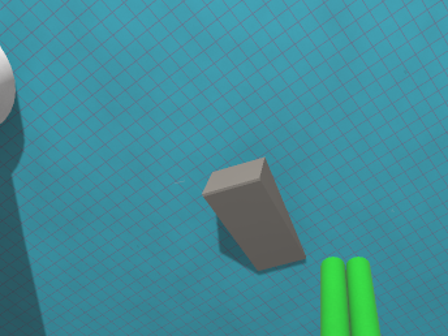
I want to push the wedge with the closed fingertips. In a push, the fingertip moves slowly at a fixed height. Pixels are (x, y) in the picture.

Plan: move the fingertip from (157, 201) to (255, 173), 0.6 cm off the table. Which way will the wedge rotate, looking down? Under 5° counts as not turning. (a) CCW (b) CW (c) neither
b
